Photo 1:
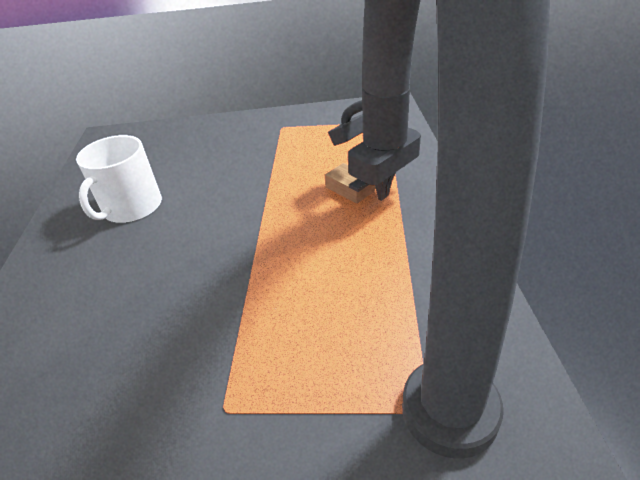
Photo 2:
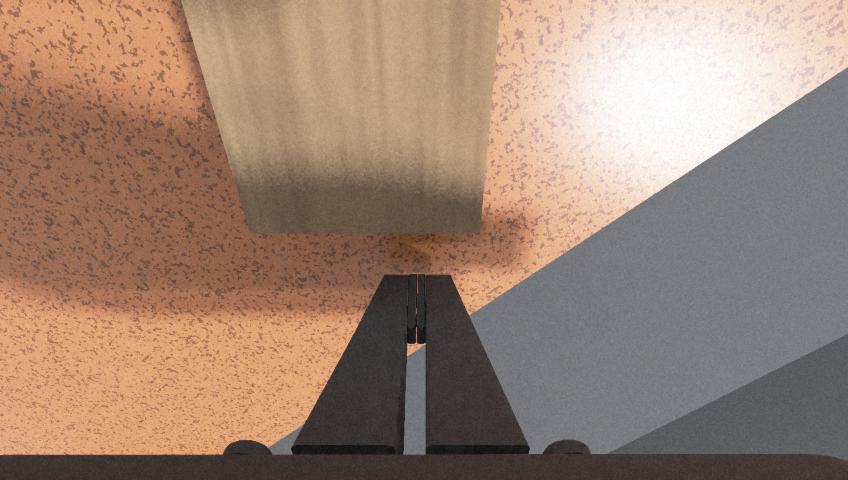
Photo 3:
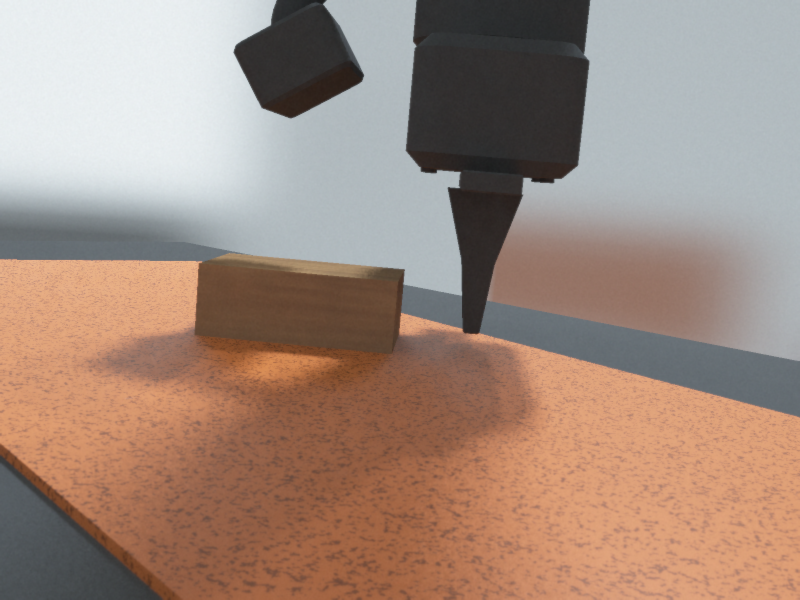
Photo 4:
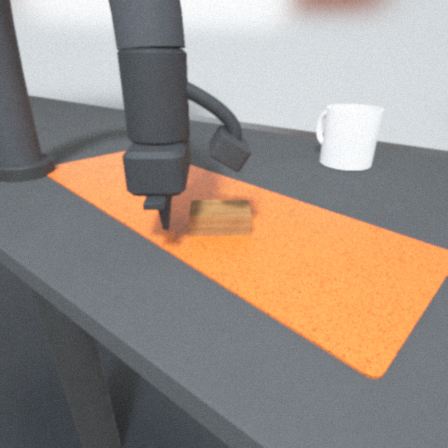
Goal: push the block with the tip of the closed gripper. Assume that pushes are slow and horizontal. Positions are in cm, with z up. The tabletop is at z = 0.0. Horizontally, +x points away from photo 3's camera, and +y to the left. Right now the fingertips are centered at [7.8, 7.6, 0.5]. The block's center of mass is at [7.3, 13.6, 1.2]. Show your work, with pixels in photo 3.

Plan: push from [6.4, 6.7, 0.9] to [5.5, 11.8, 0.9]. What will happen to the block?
Center of mass: [305, 300]
Path: [502, 330] to [351, 322]
Looking along the push, its line passes 2.1 cm left of the center of mass.
Pushing on the left turns it clockwise.
Answer: It slides, and turns clockwise by about 10° (seen from above).
